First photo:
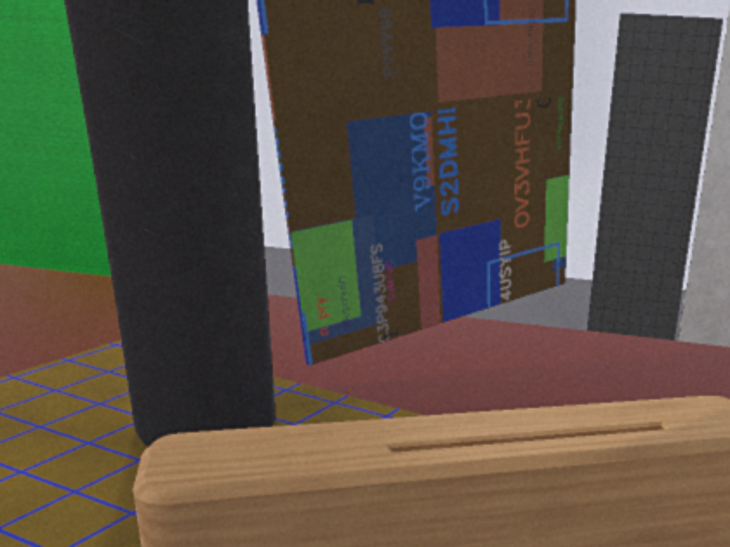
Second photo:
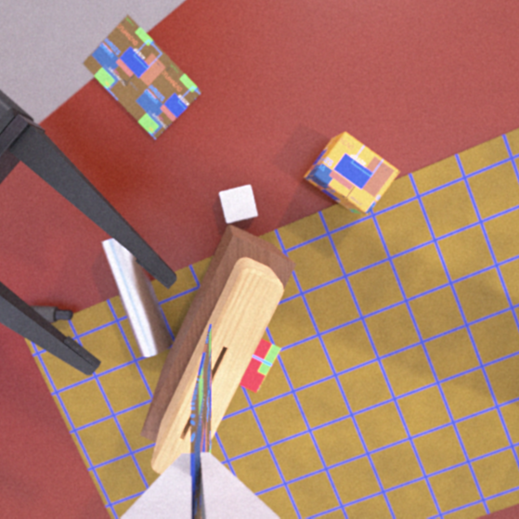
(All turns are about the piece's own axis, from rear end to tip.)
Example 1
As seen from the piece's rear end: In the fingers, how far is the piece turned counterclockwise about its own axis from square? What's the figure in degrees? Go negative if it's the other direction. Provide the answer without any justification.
0
